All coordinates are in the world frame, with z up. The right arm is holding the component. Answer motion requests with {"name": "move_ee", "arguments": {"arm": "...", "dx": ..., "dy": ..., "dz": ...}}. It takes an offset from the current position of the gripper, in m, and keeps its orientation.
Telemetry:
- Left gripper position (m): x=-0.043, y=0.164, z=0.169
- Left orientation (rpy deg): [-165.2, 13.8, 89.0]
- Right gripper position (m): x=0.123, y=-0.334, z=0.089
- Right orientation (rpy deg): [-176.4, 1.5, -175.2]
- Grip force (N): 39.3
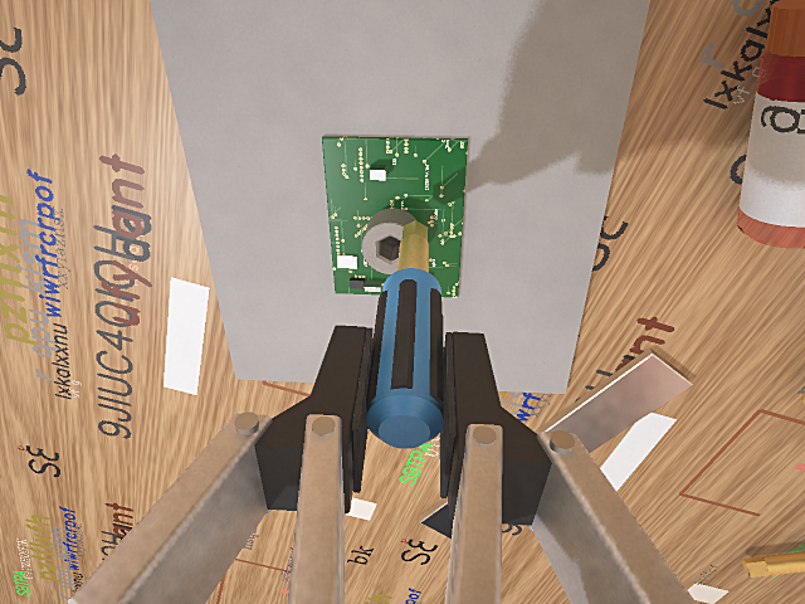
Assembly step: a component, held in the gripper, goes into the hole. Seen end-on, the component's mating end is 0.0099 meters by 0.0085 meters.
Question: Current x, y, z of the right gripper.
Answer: x=0.123, y=-0.334, z=0.089
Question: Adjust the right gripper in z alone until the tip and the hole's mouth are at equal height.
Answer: {"name": "move_ee", "arguments": {"arm": "right", "dx": 0.000, "dy": 0.000, "dz": -0.006}}
